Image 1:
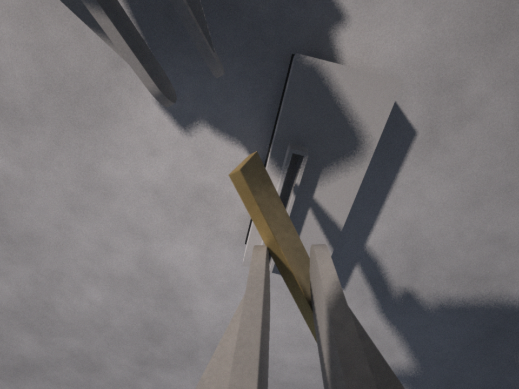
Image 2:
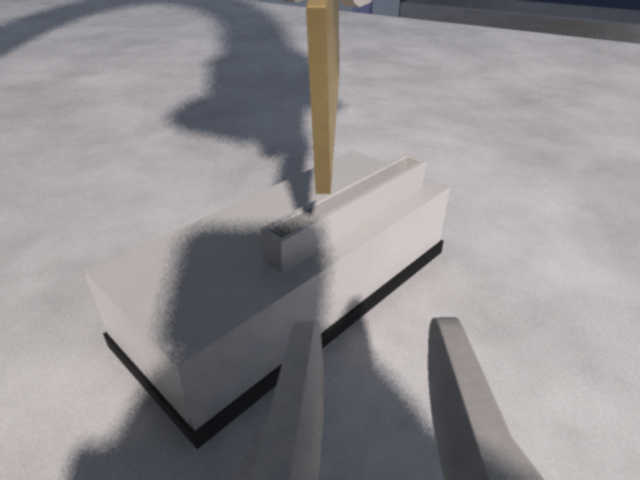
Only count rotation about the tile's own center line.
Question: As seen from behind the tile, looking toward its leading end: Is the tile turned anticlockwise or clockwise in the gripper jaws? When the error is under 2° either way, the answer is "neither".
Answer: Anticlockwise

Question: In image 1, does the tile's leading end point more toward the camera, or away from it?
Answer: Away

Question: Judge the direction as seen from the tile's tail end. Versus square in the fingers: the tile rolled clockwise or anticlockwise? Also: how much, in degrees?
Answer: Anticlockwise, 23.6°
